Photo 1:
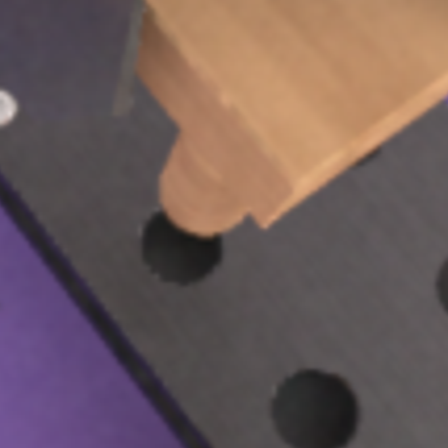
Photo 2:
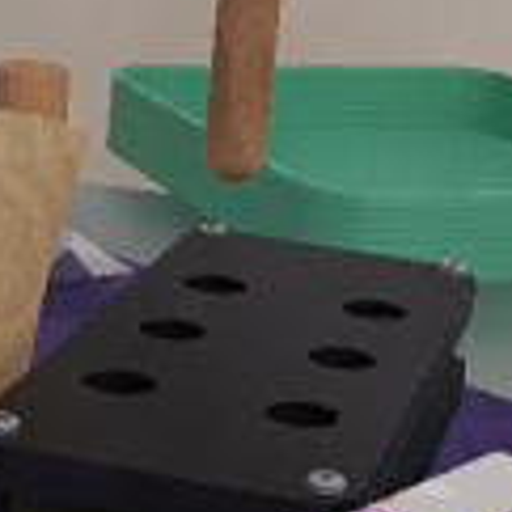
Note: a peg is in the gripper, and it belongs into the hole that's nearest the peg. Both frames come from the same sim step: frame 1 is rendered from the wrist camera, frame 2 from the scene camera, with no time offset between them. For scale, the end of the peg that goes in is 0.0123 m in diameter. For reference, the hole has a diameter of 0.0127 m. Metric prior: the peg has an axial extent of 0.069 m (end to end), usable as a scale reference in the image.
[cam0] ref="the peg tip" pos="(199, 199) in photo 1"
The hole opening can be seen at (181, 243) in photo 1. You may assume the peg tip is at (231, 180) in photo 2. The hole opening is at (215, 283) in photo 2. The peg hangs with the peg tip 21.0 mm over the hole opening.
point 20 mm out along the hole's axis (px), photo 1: (200, 213)
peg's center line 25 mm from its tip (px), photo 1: (230, 149)
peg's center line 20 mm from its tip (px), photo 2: (241, 81)
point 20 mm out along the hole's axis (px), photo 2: (225, 186)
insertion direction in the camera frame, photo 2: [-0.09, 0.97, 0.20]
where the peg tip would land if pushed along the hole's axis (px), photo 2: (222, 282)
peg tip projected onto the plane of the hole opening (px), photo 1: (180, 232)
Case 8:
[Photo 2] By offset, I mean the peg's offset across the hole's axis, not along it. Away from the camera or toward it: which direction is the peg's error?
Away from the camera.
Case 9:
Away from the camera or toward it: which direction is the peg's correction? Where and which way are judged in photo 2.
Toward the camera.
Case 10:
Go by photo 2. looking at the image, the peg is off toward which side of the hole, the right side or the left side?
the right side
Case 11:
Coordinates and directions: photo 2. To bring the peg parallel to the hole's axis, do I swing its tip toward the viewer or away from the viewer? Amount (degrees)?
0°
